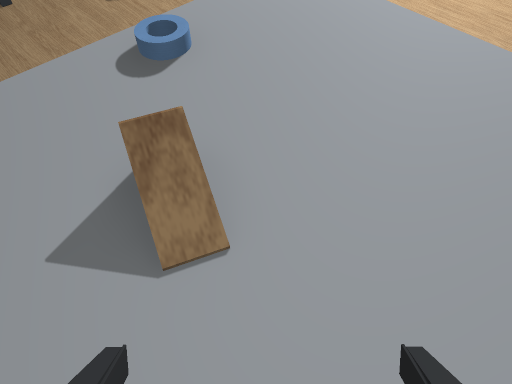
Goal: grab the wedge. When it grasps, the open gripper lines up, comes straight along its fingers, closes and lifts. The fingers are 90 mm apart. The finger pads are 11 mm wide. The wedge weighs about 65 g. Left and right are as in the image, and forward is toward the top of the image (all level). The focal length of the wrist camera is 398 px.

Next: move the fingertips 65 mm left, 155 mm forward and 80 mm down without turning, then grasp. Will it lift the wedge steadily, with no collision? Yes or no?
Yes
